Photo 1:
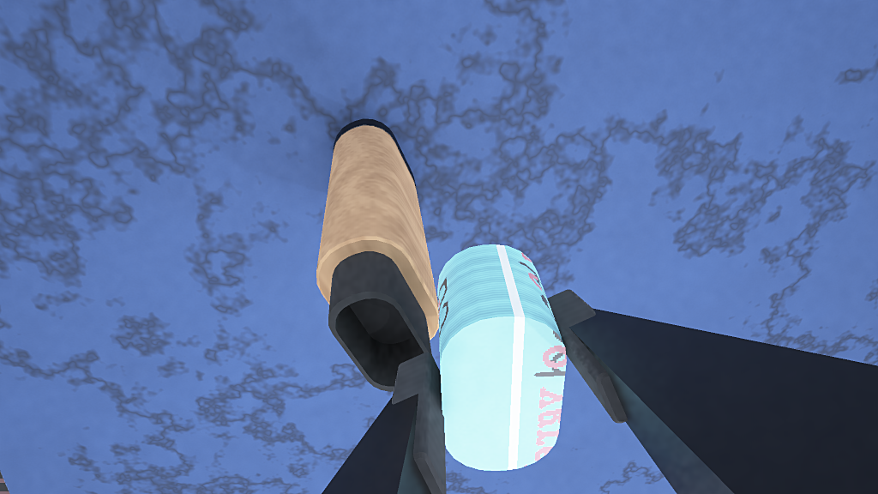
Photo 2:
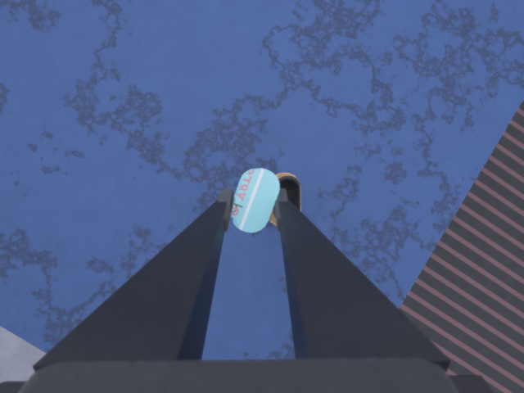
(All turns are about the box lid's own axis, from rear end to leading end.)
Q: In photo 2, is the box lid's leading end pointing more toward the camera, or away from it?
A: Away

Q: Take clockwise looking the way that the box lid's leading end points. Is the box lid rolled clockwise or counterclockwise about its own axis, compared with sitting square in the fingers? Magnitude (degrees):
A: Clockwise, 21 deg

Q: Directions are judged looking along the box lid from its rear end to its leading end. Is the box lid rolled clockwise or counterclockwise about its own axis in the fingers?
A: Clockwise

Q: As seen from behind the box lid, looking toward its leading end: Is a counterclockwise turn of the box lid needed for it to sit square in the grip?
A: Yes
